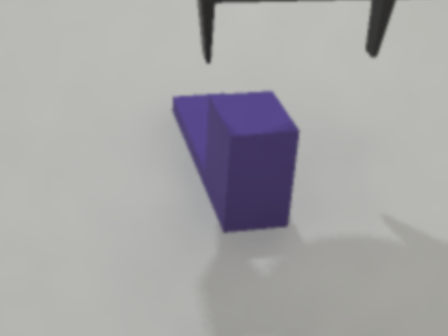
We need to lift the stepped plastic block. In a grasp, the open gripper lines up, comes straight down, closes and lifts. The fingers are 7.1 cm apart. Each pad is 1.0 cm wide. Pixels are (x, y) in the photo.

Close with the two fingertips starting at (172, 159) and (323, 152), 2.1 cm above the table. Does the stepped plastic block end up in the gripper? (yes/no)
yes
